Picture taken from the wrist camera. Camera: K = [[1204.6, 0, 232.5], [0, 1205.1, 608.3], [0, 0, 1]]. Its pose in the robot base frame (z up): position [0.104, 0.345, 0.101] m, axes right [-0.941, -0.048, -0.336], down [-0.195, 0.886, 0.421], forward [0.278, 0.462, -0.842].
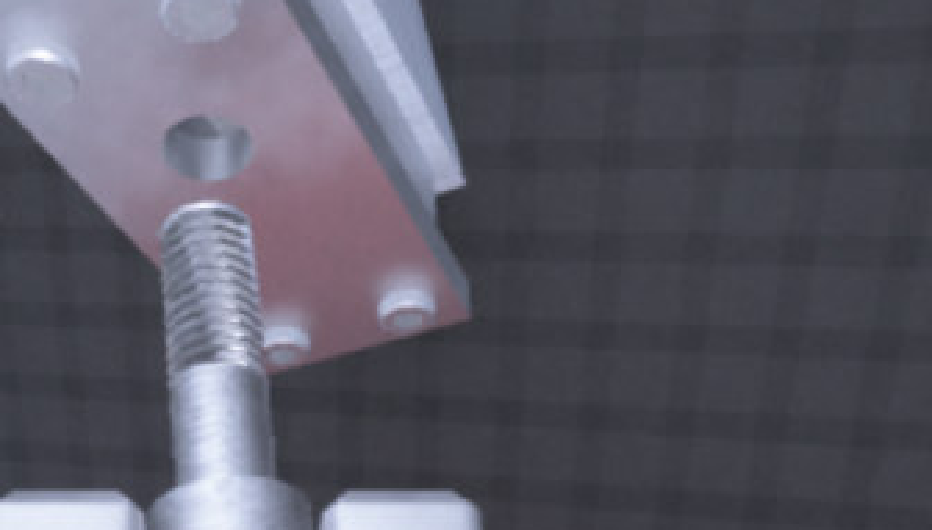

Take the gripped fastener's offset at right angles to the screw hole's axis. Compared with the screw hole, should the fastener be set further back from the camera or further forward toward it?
Further back
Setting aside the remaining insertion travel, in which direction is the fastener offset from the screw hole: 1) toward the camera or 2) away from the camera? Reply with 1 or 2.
1
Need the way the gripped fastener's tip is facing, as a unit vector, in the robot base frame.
[0.35, -0.66, -0.66]
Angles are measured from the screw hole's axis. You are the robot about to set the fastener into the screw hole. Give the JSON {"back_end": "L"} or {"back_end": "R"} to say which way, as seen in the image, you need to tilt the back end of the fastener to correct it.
{"back_end": "L"}
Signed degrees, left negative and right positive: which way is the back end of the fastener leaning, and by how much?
+4°
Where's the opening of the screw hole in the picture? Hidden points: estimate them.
[207, 149]
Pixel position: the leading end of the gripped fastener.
[205, 230]
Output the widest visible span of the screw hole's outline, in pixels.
93
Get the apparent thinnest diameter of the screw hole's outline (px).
65
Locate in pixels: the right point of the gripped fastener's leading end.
[251, 228]
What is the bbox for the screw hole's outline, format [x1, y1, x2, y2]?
[161, 115, 253, 181]
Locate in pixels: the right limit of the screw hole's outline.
[253, 150]
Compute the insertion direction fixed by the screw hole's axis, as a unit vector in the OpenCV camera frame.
[0.00, -0.94, 0.35]
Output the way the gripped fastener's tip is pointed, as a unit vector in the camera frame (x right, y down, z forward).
[-0.08, -0.93, 0.35]
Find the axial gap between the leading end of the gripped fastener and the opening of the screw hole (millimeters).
11.6
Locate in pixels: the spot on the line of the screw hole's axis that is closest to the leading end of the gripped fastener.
[206, 257]
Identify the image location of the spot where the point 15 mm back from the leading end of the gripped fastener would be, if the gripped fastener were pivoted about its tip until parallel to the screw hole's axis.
[204, 386]
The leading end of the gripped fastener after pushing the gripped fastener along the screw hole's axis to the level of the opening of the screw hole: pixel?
[206, 119]
